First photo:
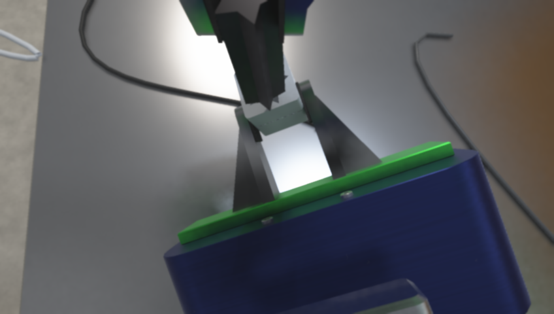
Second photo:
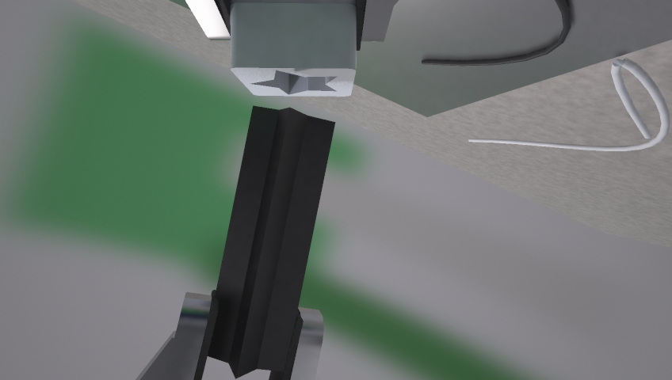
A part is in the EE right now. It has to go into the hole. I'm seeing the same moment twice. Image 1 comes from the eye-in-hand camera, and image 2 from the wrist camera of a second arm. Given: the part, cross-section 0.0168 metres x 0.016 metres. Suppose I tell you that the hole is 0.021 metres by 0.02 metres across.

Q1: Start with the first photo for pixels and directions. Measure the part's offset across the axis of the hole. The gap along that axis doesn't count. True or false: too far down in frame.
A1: True
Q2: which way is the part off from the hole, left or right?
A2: right
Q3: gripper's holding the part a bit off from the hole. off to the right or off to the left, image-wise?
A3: to the right
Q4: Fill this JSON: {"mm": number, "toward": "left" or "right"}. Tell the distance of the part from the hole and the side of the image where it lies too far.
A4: {"mm": 2.0, "toward": "right"}
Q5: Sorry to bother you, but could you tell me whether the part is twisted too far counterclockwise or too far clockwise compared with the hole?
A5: Clockwise
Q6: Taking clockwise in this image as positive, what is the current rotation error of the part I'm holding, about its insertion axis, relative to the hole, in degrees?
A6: +17°
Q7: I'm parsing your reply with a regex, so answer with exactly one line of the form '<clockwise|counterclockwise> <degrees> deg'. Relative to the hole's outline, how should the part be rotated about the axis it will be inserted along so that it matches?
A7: counterclockwise 17 deg
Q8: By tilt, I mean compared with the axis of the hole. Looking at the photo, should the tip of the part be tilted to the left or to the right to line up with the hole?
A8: To the right.
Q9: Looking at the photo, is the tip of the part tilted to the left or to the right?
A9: To the left.
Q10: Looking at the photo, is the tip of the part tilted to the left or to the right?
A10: To the left.
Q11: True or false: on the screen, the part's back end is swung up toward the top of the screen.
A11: True
